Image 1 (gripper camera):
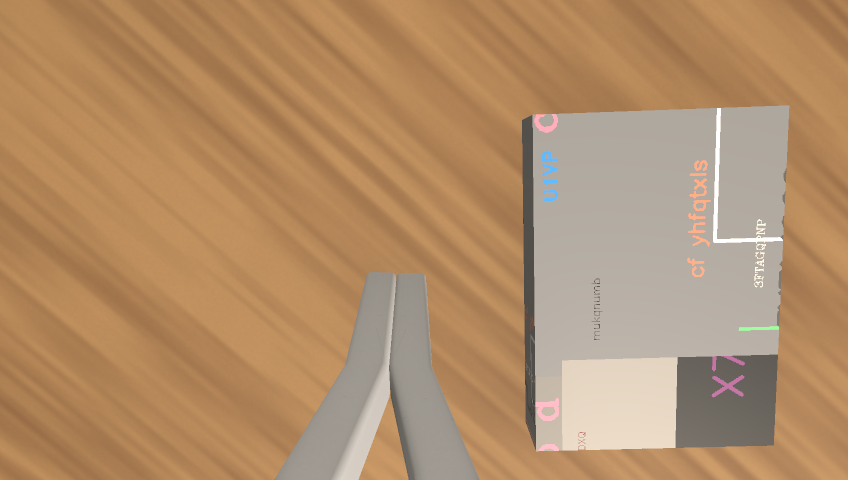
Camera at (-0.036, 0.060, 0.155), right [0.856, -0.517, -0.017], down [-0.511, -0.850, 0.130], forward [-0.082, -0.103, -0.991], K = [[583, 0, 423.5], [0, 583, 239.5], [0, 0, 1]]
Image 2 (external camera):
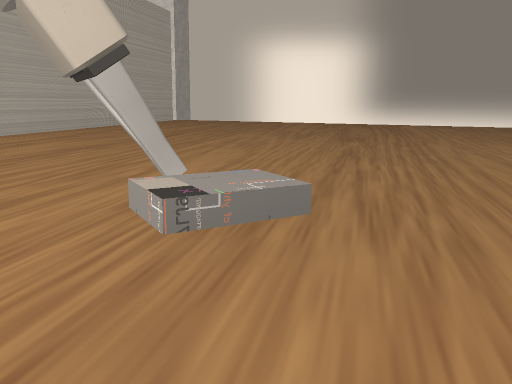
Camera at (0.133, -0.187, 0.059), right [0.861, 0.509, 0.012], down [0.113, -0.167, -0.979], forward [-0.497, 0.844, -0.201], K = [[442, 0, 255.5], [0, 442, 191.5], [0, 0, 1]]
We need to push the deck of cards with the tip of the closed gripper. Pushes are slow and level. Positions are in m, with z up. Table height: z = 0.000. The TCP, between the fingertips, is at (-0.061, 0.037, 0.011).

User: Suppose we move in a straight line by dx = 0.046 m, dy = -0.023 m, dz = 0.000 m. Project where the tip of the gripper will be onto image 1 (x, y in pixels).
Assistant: (603, 277)

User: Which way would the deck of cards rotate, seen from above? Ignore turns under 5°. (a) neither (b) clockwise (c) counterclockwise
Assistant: a

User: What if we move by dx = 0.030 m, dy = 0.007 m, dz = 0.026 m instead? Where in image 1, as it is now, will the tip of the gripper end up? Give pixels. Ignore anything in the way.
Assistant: (494, 217)

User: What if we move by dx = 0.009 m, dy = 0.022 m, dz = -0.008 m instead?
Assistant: (383, 198)
